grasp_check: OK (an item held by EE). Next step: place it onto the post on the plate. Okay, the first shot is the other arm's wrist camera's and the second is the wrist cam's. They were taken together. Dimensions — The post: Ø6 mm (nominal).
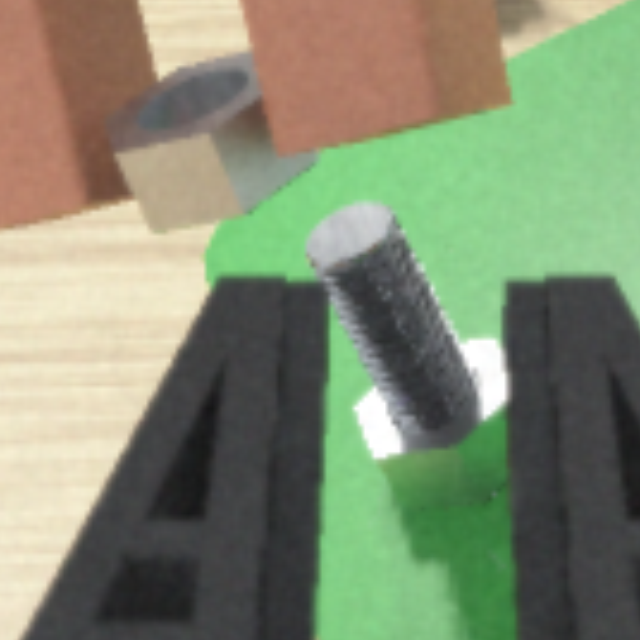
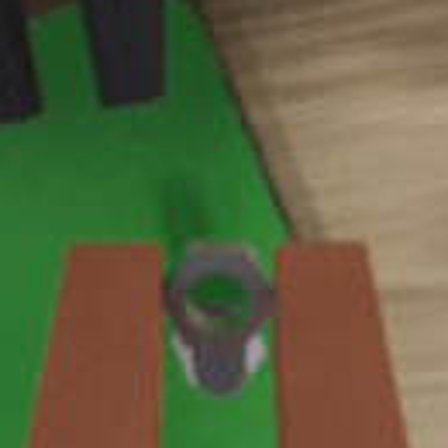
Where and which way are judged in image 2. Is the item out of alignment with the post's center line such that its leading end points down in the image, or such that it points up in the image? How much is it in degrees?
up, 9 deg

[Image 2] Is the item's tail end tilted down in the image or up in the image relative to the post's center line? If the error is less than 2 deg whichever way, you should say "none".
down

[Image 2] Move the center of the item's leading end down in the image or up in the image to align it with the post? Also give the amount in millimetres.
down, 11.2 mm

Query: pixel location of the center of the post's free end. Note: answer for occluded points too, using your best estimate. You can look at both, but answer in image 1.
[348, 232]

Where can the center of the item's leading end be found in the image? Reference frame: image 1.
[229, 182]

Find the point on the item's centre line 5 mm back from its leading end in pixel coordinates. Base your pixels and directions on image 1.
[193, 100]

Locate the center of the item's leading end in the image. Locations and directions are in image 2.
[217, 286]

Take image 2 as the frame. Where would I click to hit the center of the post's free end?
[220, 371]

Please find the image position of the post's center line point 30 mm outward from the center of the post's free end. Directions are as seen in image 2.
[223, 444]

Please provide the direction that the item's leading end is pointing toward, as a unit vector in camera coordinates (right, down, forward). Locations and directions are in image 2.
[0.00, -0.25, 0.97]

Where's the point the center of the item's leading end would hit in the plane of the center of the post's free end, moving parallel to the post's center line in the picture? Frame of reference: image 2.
[216, 268]

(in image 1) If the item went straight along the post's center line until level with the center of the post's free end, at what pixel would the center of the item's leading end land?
[324, 354]
